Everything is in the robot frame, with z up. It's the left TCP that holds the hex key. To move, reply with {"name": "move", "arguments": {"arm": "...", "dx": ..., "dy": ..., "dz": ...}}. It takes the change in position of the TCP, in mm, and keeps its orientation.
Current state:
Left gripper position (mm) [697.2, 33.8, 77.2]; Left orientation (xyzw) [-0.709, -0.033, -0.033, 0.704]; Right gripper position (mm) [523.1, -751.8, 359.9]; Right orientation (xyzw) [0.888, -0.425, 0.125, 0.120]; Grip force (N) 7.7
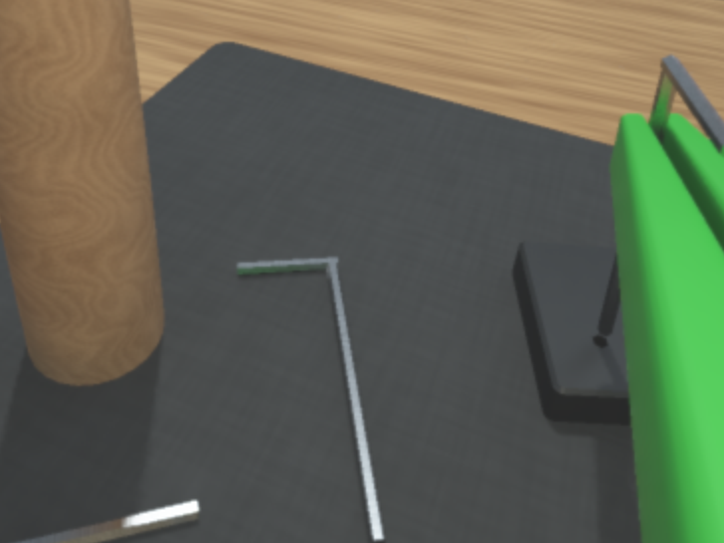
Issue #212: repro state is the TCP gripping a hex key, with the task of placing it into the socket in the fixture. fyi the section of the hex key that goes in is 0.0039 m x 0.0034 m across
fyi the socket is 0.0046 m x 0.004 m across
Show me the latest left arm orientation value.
[-0.709, -0.033, -0.033, 0.704]

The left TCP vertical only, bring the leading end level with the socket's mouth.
{"name": "move", "arguments": {"arm": "left", "dx": 0.0, "dy": 0.0, "dz": -4.2}}
